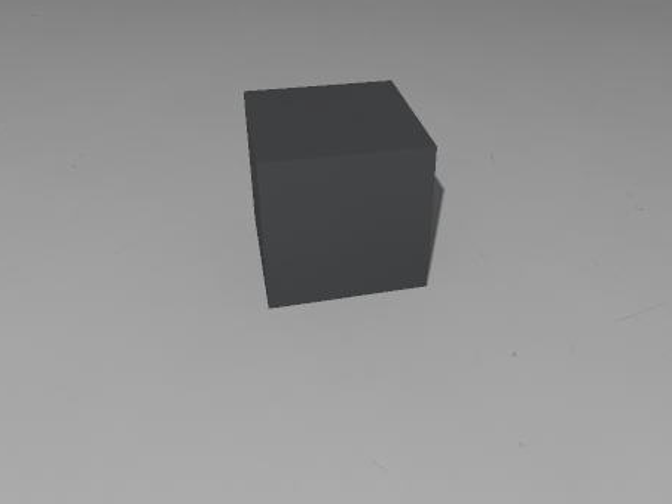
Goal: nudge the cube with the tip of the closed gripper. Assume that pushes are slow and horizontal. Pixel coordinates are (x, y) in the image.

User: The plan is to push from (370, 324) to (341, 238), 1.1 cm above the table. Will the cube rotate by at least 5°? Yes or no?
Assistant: No
